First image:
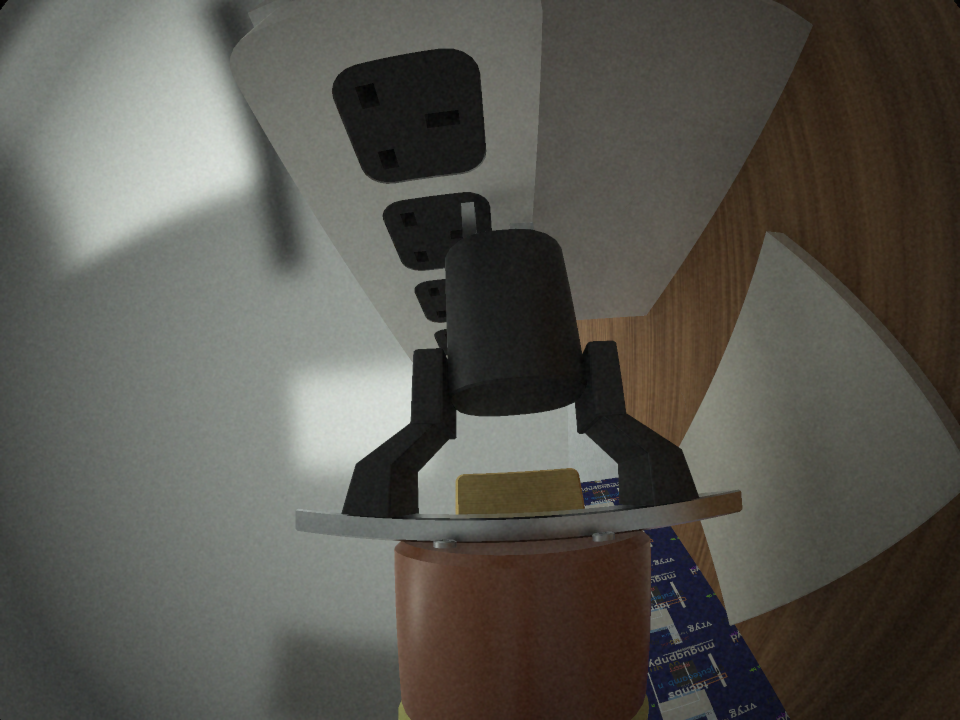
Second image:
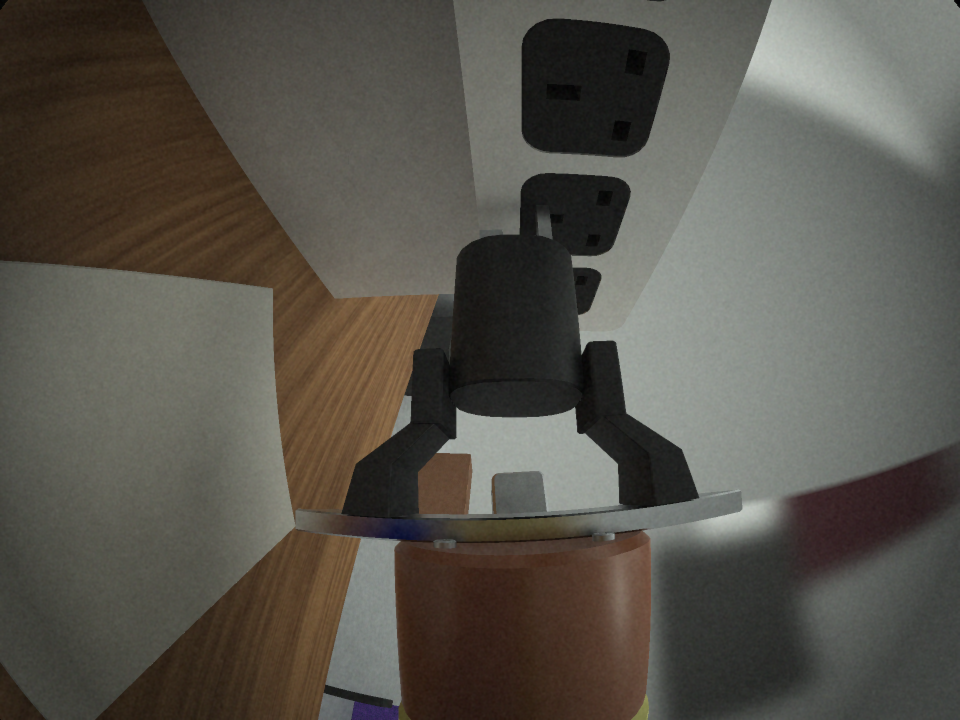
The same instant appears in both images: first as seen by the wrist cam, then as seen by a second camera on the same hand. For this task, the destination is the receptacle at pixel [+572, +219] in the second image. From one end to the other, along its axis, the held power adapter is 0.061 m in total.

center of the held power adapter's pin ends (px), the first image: [499, 227]
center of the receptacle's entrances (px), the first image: [441, 236]
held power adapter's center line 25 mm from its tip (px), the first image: [506, 288]
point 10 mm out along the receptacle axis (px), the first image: [441, 258]
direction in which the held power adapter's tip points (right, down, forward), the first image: [-0.06, -0.94, 0.34]
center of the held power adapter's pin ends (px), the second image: [512, 232]
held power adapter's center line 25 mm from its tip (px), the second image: [514, 291]
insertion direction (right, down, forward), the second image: [0.03, -0.93, 0.36]
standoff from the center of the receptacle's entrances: 0.0024 m
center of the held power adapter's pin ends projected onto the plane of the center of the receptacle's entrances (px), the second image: [512, 227]
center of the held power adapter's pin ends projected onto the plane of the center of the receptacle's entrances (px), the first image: [498, 222]
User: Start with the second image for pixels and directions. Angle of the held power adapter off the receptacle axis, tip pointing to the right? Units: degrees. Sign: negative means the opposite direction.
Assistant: 0
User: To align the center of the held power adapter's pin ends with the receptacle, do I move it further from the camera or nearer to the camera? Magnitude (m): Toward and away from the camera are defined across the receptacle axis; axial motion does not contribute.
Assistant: 0.0019 m nearer
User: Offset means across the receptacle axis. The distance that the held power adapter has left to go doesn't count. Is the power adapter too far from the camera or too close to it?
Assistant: Too far from the camera, by 1.9 mm.
